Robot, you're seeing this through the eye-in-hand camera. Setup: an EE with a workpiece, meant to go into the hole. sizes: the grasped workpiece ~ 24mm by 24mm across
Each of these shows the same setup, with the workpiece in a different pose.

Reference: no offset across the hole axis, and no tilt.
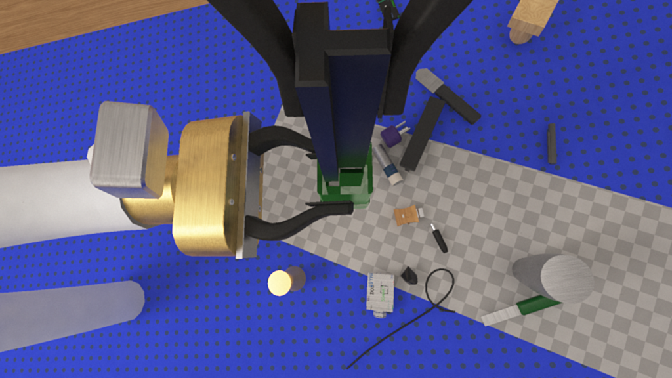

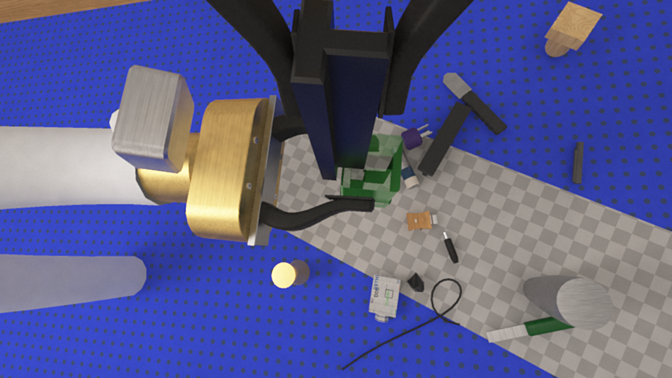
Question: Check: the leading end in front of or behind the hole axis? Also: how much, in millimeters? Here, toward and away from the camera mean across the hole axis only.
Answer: In front, 3.5 mm
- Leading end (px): (344, 162)
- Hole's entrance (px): (372, 161)
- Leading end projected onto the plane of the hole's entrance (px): (344, 162)

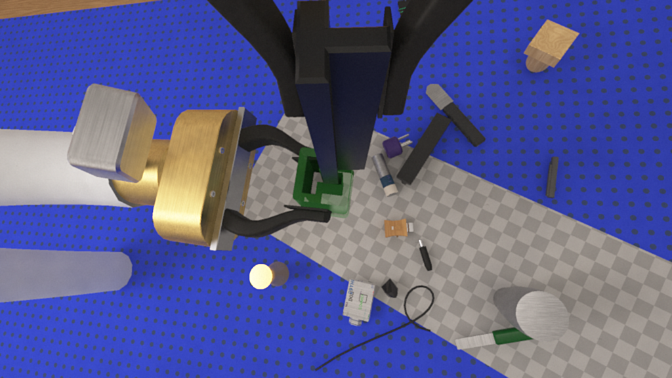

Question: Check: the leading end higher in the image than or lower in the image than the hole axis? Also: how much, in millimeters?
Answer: Higher, 4.0 mm
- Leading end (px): (344, 164)
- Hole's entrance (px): (323, 176)
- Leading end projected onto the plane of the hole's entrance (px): (344, 170)

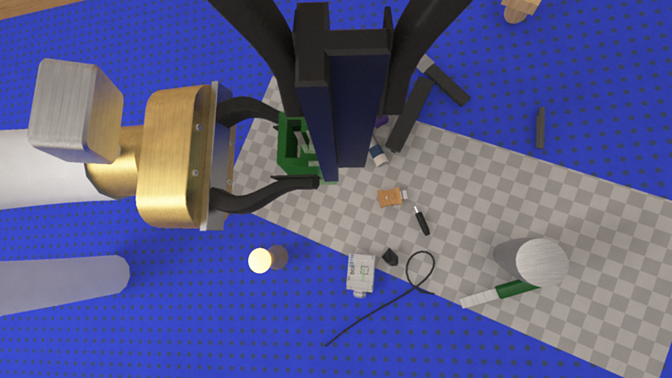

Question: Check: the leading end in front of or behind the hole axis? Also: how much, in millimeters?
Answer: In front, 21.0 mm
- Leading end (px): (344, 162)
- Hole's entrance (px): (306, 138)
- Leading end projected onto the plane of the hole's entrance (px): (344, 163)

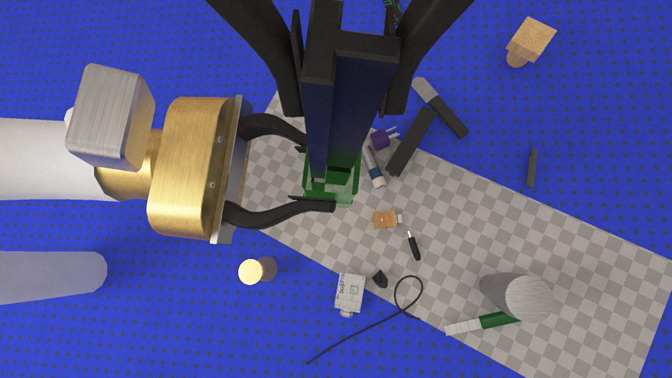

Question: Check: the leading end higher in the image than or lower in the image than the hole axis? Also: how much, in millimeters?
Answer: Higher, 0.2 mm
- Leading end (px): (333, 160)
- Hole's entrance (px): (332, 164)
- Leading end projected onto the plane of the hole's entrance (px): (332, 164)

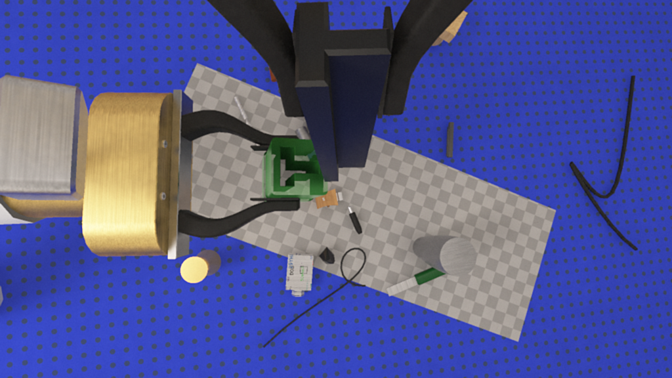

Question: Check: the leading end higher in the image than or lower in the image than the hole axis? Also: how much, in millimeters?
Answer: Higher, 1.5 mm
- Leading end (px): (344, 162)
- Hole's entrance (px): (300, 166)
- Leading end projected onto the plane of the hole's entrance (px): (337, 166)
